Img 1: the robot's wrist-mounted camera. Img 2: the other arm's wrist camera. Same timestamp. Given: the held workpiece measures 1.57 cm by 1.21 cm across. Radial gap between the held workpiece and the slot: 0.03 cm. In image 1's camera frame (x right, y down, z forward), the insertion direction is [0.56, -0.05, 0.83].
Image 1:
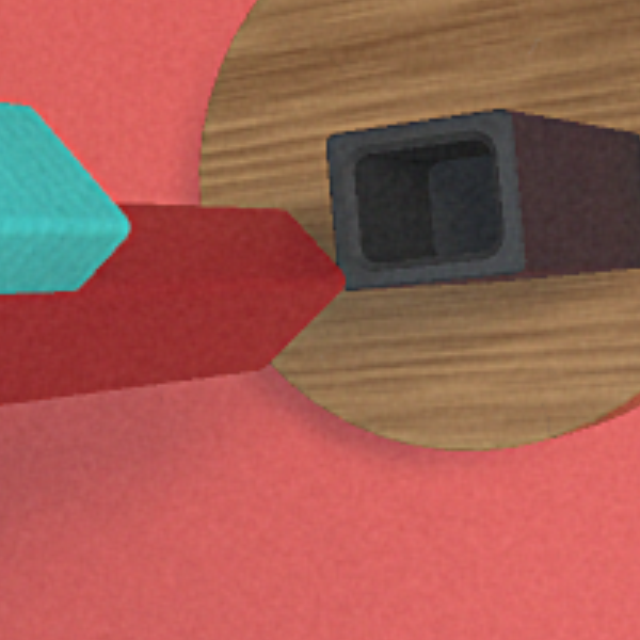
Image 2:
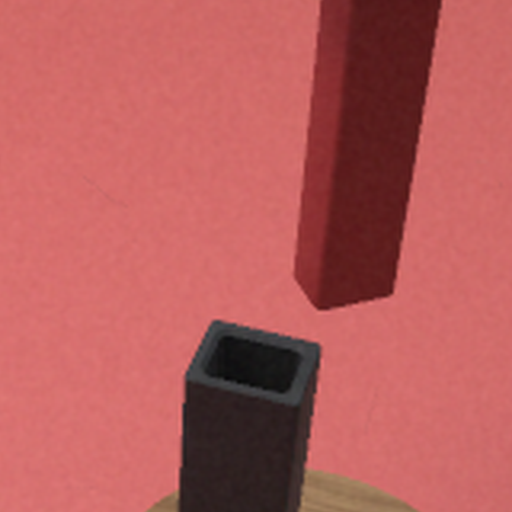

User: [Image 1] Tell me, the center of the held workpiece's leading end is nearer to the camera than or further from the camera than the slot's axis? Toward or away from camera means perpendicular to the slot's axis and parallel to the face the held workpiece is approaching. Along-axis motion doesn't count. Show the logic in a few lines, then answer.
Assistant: Image 1: tip at [270, 290], slot at [421, 202]
Image 2: tip at [342, 287], slot at [254, 359]
Let g be the gap along the axis, d the offset away from image 1's camera, and s the offset downward in image 1
s ≈ 9.9 mm
In image 1 it looks 15.8 mm out along the axis: 0.34 g + 0.94 d - 0.06 s = 15.8
In image 2 it looks 14.7 mm out along the axis: 0.75 g - 0.2 d + 0.62 s = 14.7
Solving: g = 14.7 mm, d = 12.1 mm
Final answer: further
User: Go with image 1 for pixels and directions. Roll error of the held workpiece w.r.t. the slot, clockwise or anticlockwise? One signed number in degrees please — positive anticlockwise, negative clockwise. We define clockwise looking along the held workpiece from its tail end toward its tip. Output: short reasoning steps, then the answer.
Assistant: Across its tip, its midline runs from [240, 256] to [300, 324]
Matched to the slot, that would run from [265, 243] to [274, 336]
So it's rolled about 38° anticlockwise
Final answer: 38
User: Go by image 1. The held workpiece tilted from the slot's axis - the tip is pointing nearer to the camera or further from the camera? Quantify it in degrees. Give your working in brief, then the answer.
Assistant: If it were straight, the held workpiece would be seen about 24° from end-on
It's seen about 23° from end-on
Its tail end leans 24 - 23 = 1° nearer to the camera, so its tip points further from the camera
Final answer: 1° further
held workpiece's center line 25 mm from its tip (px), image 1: [170, 295]
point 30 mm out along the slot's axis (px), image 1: [318, 197]
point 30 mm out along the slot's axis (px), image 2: [267, 229]
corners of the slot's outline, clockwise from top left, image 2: [222, 329], [305, 348], [288, 391], [202, 371]
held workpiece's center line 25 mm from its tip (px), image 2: [358, 170]
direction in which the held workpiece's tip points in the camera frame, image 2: [0.00, 0.74, 0.67]
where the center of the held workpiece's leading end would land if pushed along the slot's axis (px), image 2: [333, 347]
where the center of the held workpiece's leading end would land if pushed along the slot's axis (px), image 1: [321, 287]
